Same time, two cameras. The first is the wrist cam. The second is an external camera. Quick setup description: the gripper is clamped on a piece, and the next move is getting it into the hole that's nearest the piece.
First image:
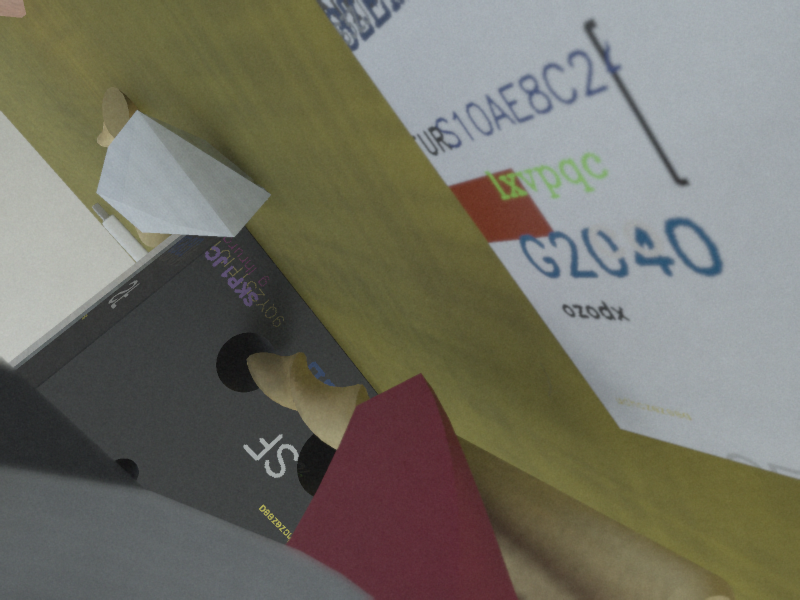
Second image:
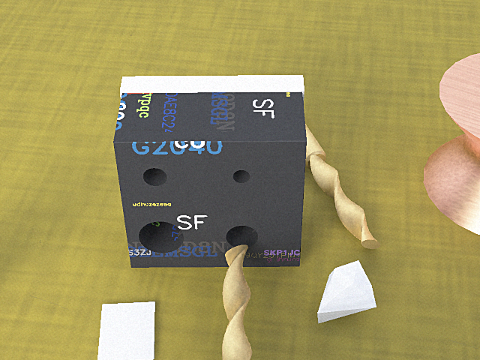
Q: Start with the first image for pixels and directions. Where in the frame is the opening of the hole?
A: [246, 362]

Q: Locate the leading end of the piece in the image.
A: [271, 364]

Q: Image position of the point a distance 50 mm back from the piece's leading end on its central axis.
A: [359, 423]

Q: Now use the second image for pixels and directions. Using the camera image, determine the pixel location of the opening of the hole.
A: [242, 237]

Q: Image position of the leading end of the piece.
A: [236, 251]

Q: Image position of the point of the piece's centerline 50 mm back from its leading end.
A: [236, 339]

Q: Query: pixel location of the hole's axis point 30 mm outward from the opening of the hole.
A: [242, 286]

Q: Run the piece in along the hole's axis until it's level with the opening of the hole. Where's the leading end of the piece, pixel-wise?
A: [236, 242]

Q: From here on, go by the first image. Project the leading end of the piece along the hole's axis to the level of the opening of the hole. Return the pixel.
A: [264, 360]

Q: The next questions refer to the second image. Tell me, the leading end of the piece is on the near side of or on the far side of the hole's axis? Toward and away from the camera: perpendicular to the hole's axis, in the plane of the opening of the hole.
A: Far side

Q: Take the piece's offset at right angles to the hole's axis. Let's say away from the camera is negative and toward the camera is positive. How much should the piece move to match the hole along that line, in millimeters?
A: +3.6 mm

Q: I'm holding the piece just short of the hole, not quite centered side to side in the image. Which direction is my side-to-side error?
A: Leftward.

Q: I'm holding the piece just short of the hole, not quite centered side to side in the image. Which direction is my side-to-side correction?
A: Rightward.
